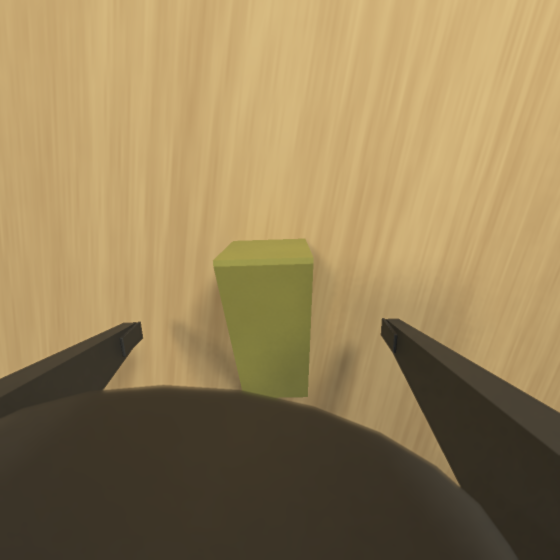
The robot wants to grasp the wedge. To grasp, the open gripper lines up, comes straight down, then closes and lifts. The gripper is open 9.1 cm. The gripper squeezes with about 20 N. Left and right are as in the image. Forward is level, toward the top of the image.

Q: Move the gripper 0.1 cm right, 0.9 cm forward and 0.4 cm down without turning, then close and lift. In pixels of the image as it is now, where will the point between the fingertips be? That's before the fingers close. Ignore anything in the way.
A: (262, 302)

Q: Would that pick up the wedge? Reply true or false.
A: true

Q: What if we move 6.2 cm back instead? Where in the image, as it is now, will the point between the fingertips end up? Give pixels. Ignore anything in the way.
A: (263, 458)

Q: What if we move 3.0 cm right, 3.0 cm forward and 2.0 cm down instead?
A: (335, 242)
